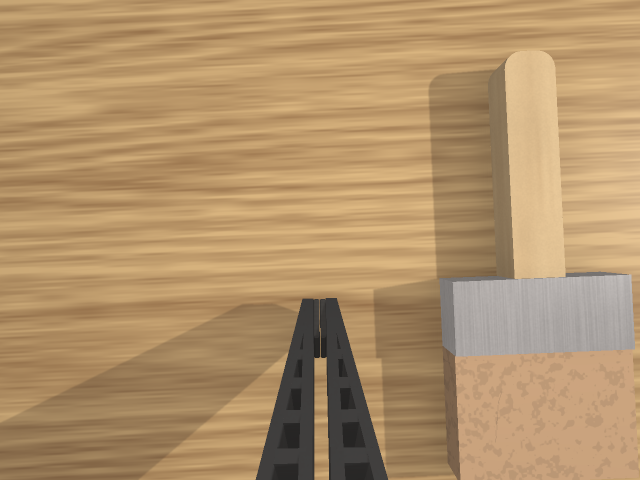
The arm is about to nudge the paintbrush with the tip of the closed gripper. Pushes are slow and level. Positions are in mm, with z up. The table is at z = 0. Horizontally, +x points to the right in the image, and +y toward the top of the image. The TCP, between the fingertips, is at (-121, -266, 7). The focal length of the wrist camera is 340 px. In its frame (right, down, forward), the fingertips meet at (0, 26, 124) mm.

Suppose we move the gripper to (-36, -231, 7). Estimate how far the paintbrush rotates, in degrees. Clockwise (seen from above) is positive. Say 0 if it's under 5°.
33
